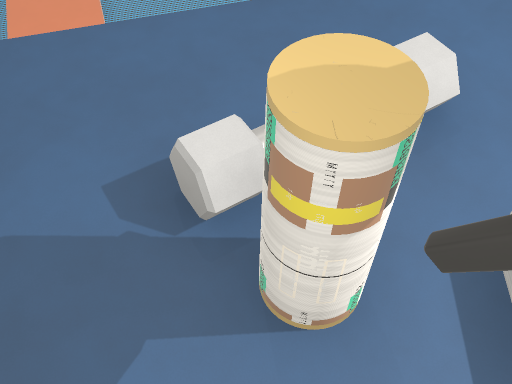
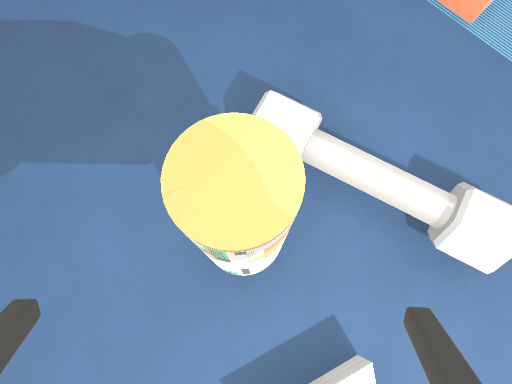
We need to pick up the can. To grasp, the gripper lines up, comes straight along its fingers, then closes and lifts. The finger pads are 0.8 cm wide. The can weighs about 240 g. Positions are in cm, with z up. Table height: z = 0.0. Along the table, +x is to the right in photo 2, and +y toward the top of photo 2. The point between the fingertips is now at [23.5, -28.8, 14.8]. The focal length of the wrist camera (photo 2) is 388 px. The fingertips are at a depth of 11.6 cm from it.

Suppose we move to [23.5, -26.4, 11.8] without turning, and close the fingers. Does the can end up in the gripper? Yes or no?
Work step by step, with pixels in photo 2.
Open fingertips: [90, 243] and [370, 248]
Their height above the table: 11.8 cm
Way in: clear.
The fingers overlap it by 1.1 cm from their tips.
They only catch its edge, so the first finger pushes it aside.
Answer: No
